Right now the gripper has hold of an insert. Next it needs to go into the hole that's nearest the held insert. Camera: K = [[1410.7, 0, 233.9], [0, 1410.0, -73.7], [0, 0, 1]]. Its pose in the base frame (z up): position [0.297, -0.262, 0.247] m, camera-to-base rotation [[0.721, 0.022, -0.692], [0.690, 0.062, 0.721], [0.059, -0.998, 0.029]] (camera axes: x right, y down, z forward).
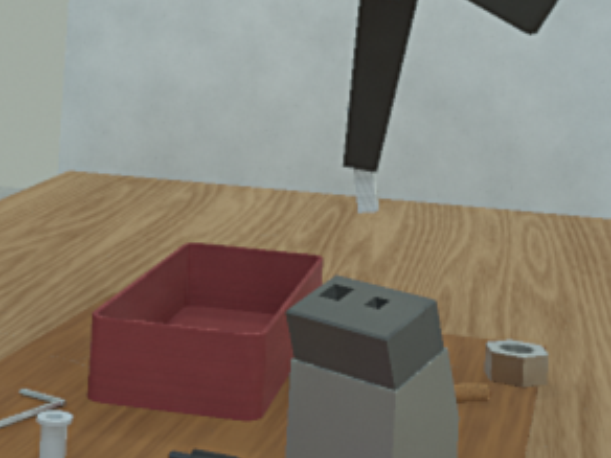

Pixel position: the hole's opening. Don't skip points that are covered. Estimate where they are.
(377, 302)

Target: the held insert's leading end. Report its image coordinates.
(368, 210)

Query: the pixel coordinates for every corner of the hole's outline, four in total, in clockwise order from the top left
(363, 305), (375, 296), (390, 300), (378, 309)

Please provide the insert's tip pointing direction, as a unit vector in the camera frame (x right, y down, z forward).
[0.11, 0.99, -0.04]

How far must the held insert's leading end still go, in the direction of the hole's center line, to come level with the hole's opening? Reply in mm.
40.9 mm

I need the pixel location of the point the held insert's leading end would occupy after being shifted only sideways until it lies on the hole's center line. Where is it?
(361, 214)

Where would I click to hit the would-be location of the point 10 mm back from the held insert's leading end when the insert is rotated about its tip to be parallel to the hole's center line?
(365, 188)

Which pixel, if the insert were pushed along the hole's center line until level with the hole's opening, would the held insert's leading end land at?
(384, 299)

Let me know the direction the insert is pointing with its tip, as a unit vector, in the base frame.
[0.13, 0.11, -0.99]

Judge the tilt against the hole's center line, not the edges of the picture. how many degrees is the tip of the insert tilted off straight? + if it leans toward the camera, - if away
+15°

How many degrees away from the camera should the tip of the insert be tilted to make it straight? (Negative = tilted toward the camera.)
15°

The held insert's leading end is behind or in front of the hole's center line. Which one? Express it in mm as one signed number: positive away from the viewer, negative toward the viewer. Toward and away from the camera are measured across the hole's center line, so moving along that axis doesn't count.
2.2

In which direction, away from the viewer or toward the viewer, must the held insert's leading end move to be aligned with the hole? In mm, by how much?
Toward, 2.2 mm

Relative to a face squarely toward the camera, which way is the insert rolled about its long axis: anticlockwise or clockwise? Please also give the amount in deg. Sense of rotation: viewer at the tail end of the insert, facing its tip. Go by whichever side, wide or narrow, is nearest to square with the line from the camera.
Unclear from this view: somewhere between 49° clockwise and 3° anticlockwise. I'd look again from closer, or from another side.

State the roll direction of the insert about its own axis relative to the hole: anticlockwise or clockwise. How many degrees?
Hard to tell from this view: somewhere between 24° anticlockwise and 76° anticlockwise. I'd look again from closer, or from another side.
